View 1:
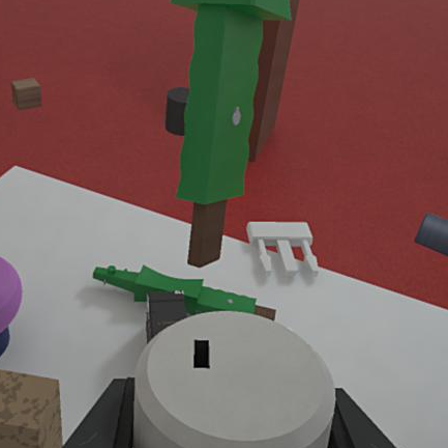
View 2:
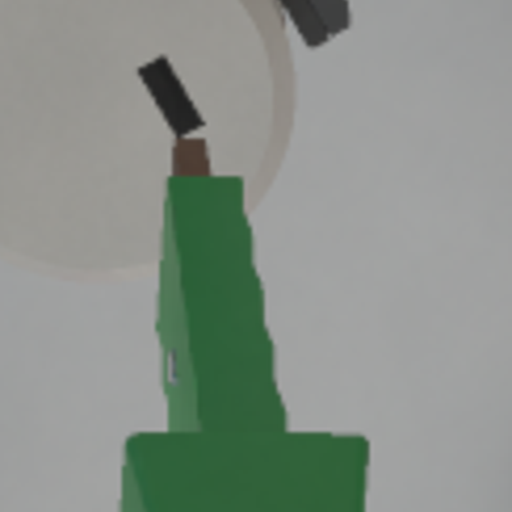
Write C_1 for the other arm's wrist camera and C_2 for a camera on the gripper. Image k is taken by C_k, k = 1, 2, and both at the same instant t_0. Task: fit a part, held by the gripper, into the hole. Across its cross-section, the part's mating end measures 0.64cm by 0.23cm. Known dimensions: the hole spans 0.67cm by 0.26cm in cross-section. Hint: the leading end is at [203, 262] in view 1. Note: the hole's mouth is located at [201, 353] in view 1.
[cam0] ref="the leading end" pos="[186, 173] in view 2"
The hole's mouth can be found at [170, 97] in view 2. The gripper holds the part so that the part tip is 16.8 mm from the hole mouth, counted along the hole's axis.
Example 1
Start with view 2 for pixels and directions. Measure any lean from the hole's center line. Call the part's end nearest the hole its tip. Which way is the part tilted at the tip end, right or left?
Left

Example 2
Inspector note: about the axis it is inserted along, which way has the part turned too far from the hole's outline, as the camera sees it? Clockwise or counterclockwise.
clockwise

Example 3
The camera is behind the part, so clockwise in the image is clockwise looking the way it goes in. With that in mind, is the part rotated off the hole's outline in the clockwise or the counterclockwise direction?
It's rotated off in the clockwise direction.

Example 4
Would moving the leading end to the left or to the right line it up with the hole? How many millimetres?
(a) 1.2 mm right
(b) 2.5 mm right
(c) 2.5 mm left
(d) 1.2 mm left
d

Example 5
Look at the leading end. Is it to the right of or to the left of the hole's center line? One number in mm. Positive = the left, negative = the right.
-1.2

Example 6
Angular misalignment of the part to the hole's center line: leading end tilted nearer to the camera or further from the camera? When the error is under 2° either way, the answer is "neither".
Nearer

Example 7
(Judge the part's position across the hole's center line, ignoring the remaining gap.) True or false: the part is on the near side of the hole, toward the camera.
False

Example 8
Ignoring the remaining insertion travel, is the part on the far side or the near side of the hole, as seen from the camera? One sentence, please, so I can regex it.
It is on the far side.

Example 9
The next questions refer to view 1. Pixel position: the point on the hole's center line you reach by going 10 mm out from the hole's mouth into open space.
[205, 302]

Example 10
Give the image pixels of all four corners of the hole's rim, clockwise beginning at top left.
[193, 339], [209, 340], [209, 368], [193, 367]

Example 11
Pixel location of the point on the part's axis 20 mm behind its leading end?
[218, 136]

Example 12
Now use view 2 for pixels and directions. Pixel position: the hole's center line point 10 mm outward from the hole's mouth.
[170, 135]

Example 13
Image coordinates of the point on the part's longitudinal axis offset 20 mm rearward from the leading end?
[210, 337]

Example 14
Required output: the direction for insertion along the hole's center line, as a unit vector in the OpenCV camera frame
[0.01, -0.25, 0.97]

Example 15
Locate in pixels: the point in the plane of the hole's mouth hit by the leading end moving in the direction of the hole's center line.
[185, 105]

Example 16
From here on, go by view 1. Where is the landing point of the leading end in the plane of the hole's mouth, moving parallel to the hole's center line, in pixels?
[197, 348]

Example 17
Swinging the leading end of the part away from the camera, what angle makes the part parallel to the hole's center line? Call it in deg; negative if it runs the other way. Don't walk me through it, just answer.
14
